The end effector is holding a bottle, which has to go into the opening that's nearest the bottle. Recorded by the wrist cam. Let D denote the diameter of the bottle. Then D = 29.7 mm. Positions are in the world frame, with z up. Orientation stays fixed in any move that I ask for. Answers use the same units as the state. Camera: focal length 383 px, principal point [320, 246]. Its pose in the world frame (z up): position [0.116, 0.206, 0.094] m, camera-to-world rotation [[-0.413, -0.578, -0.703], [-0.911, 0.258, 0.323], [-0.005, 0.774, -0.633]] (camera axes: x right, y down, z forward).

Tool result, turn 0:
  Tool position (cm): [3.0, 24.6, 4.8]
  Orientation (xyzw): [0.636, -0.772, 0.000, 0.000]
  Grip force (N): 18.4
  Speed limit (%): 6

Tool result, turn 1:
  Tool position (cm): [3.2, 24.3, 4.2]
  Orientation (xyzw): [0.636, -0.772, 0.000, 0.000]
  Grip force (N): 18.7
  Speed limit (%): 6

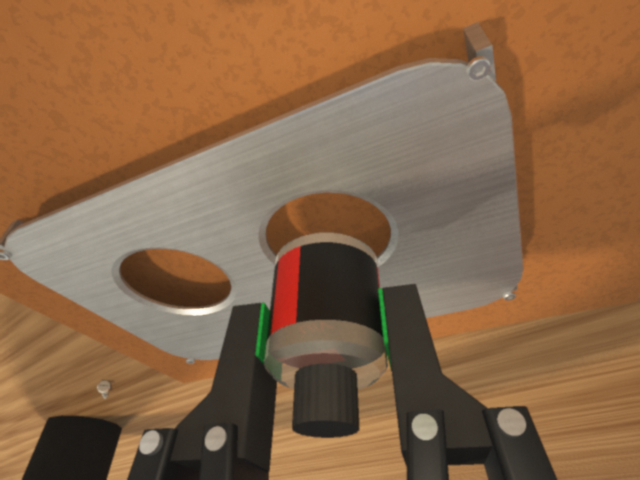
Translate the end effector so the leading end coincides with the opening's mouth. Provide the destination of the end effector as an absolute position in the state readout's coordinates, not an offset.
[3.3, 24.2, 3.6]

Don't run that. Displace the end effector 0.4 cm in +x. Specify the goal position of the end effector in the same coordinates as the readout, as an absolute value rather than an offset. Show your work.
Now at [3.2, 24.3, 4.2]
Move by [0.4, 0.0, 0.0]
x: 3.2 + 0.4 = 3.6
y: 24.3 + 0.0 = 24.3
z: 4.2 + 0.0 = 4.2
Answer: [3.6, 24.3, 4.2]
